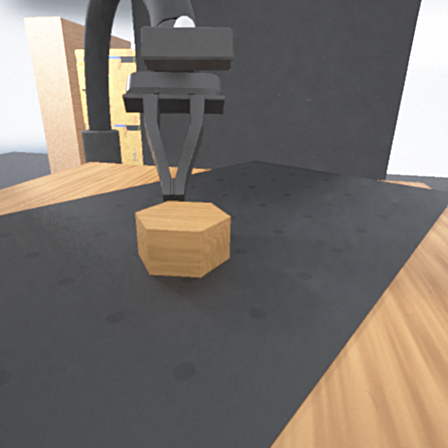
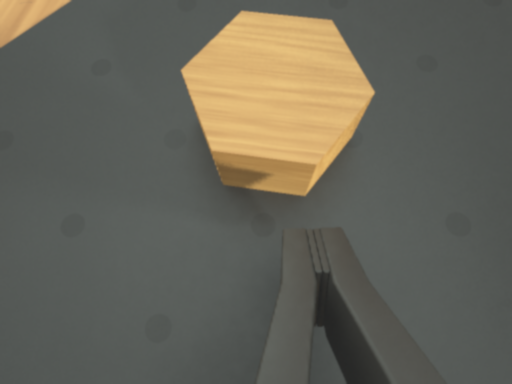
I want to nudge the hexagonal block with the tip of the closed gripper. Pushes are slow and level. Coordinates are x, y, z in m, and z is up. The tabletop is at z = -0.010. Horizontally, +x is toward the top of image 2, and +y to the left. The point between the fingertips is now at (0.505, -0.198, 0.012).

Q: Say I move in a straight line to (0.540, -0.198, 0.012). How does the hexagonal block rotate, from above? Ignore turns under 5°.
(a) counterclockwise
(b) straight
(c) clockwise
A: a

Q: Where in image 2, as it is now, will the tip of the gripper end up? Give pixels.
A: (305, 149)

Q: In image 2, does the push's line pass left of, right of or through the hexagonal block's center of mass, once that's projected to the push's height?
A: Right of it

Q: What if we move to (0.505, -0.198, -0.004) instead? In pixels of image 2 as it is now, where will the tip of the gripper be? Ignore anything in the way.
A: (304, 262)

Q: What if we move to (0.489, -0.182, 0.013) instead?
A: (256, 312)

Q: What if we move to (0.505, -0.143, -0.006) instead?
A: (148, 264)
